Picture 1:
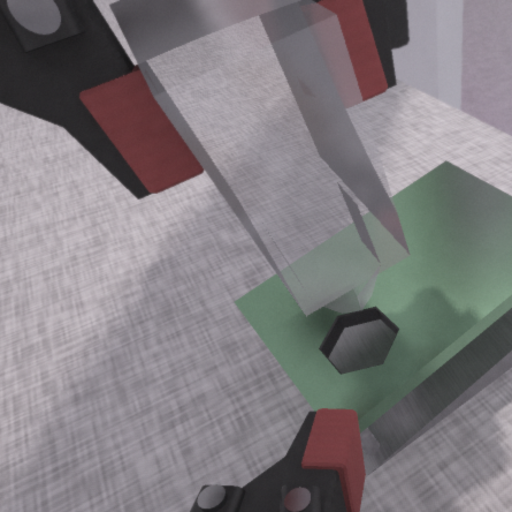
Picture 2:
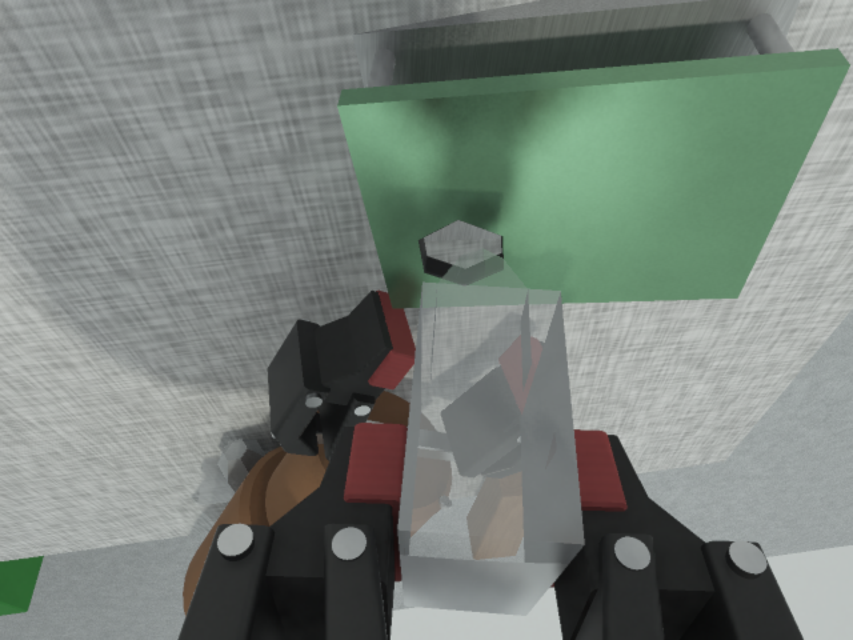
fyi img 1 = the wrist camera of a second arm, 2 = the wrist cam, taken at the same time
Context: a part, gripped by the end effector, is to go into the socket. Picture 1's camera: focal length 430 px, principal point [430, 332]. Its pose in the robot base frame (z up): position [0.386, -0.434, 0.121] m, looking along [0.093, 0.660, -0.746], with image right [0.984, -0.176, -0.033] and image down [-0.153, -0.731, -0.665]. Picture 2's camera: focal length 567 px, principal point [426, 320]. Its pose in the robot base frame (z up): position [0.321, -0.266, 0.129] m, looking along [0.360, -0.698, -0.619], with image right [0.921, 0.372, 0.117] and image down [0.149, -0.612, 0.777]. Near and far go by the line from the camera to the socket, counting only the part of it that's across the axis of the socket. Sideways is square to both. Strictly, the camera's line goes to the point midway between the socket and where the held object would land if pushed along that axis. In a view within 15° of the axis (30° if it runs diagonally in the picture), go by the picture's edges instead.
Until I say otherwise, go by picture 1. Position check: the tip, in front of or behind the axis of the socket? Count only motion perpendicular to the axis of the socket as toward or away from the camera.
behind
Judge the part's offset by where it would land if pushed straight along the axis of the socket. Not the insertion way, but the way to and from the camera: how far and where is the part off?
6.5 mm too far from the camera
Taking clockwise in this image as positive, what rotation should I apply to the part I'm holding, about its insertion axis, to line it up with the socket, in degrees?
-8°
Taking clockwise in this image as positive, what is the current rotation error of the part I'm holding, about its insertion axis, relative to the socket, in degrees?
+8°
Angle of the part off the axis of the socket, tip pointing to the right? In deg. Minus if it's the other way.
+1
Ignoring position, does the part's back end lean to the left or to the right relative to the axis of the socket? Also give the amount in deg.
left, 1°
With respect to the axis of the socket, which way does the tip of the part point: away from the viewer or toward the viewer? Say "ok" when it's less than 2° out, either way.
ok
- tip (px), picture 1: [352, 298]
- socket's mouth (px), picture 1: [359, 338]
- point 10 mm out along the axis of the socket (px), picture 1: [347, 317]
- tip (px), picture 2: [480, 264]
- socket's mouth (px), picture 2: [461, 255]
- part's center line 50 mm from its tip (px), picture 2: [477, 471]
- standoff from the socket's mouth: 0.0086 m
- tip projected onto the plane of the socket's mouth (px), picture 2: [481, 238]
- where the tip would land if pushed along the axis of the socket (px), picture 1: [362, 317]
